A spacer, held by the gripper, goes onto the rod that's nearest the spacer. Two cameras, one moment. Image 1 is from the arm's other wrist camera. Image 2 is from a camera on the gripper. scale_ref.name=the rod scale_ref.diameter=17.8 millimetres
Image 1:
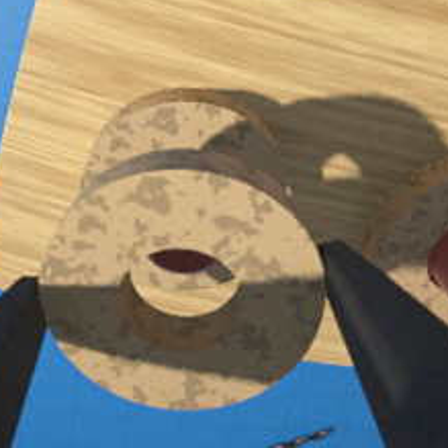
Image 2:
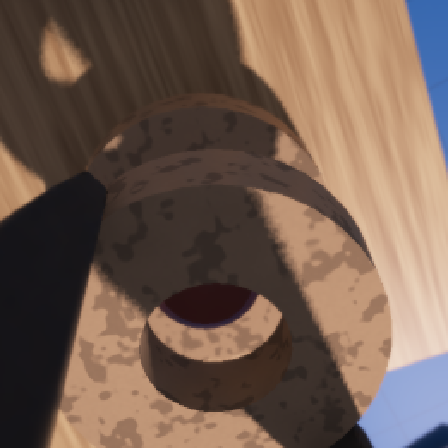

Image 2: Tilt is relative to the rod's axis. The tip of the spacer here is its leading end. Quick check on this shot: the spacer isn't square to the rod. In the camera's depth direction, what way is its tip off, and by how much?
Toward the camera, 6°
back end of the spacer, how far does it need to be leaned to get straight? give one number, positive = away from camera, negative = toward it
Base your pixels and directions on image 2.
-6°
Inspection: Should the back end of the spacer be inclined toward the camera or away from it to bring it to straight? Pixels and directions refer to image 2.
The back end should be inclined 6° toward the camera.
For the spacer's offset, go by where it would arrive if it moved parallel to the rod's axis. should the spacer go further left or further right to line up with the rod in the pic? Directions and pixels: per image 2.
further left
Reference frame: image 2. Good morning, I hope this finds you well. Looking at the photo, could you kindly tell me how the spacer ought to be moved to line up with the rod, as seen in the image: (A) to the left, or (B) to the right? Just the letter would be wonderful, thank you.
A
